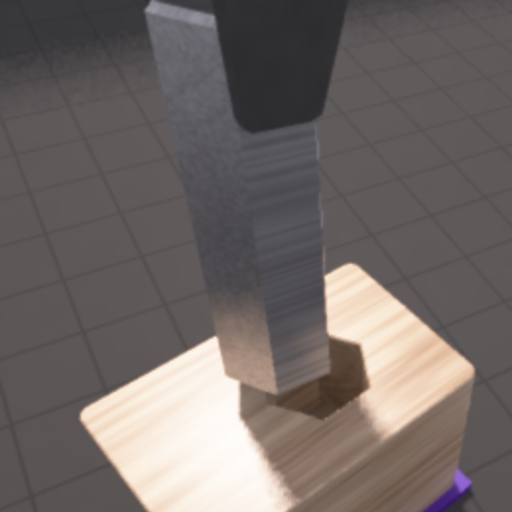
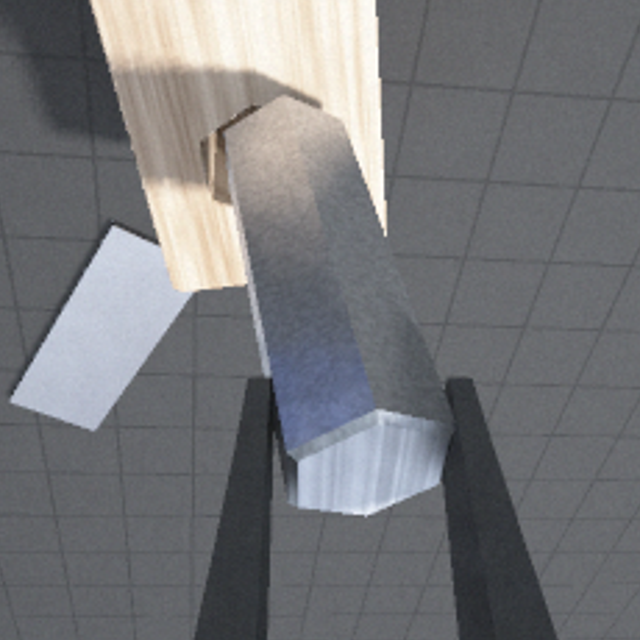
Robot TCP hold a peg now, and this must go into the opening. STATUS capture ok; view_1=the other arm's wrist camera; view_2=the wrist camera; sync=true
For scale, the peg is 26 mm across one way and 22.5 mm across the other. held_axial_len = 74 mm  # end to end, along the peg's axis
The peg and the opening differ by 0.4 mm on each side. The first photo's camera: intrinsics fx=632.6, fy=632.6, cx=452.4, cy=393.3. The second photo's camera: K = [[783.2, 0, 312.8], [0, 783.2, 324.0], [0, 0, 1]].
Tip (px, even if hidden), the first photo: [279, 358]
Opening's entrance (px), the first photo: [316, 372]
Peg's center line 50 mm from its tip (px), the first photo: [251, 148]
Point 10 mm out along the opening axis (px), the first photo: [312, 345]
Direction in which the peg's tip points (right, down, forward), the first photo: [-0.10, 0.70, 0.71]
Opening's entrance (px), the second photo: [262, 166]
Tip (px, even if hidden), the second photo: [283, 150]
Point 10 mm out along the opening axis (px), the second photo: [263, 192]
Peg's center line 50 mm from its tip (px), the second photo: [335, 341]
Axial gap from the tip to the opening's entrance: 5.4 mm
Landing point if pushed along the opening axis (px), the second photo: [282, 136]
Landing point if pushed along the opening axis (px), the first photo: [282, 372]
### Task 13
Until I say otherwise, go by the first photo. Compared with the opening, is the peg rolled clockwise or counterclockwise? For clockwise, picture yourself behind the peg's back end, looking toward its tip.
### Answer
Clockwise
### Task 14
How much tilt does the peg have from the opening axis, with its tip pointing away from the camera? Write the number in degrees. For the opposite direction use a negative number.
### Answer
-9
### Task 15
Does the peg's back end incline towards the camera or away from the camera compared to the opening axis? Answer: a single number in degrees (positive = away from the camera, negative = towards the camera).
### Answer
+9
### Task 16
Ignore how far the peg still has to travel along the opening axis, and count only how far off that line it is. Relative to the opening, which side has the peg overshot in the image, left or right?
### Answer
Left
